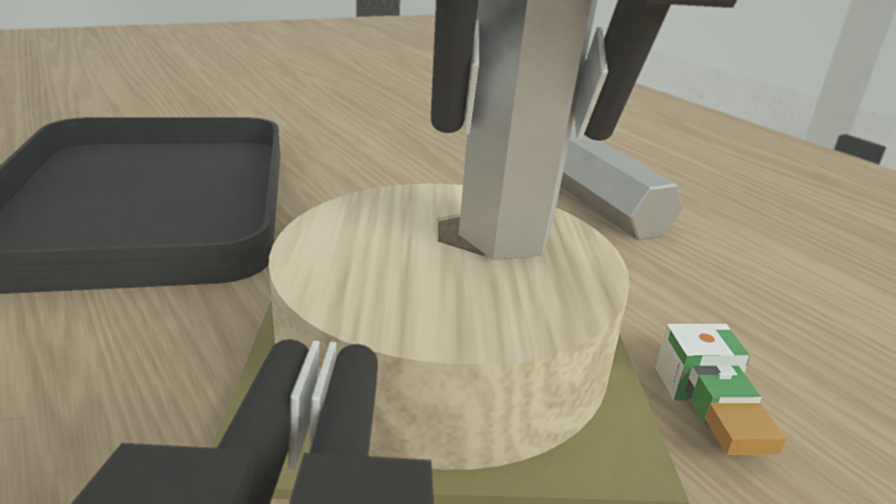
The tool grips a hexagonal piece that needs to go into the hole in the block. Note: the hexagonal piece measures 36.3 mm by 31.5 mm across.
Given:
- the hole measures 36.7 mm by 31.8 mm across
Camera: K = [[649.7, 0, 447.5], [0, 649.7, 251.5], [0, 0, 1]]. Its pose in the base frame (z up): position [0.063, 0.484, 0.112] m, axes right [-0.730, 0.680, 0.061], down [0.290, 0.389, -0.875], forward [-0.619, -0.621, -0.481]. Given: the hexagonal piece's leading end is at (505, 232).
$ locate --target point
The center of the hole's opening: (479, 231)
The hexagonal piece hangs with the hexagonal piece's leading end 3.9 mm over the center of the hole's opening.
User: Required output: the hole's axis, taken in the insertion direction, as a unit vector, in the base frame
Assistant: [0.00, 0.00, -1.00]

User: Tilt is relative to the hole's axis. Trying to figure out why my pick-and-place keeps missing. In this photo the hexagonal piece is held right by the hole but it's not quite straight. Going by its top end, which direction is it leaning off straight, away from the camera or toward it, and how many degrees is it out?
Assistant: Toward the camera, 11°

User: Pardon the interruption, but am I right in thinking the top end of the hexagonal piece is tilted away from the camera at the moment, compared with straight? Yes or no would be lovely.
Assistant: No

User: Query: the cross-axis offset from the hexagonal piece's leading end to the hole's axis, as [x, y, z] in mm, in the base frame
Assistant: [1.6, -12.0, 0.0]

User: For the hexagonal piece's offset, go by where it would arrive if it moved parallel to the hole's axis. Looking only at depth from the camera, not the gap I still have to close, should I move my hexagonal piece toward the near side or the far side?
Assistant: Toward the far side.

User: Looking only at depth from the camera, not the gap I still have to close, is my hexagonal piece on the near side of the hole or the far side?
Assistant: It's on the near side.

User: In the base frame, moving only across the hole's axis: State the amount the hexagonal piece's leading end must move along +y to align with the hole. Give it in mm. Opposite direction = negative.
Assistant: -12

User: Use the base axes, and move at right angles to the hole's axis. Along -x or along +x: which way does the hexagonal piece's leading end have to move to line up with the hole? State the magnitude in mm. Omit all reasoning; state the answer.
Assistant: +x, 2 mm

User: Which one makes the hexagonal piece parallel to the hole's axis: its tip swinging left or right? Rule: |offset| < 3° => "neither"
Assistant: neither

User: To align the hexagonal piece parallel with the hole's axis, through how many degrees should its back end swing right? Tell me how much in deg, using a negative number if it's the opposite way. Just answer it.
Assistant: -1

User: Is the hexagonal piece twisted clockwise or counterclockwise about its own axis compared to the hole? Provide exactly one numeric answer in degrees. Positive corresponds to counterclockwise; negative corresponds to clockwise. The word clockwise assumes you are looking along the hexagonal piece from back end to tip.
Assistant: -19

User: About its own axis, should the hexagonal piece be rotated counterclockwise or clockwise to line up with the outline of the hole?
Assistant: Counterclockwise

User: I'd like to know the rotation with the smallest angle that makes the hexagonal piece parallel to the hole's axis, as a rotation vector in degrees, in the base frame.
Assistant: [8, -8, 0]

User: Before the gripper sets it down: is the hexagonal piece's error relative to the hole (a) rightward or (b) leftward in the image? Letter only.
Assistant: a

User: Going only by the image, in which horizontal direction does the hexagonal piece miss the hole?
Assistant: Rightward

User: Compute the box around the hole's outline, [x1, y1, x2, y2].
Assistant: [438, 212, 521, 253]

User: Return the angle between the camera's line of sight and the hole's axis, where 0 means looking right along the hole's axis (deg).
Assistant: 63°

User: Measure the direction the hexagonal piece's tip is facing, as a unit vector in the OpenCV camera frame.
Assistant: [-0.06, 0.77, 0.64]

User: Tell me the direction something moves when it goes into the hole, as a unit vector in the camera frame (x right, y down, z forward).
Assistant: [-0.06, 0.87, 0.48]

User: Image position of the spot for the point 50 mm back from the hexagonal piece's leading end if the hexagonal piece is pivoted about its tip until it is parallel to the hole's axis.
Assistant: (520, 101)

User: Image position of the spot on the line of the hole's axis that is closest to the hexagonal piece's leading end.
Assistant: (479, 222)

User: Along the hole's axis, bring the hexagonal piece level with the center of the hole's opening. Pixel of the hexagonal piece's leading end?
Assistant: (504, 241)
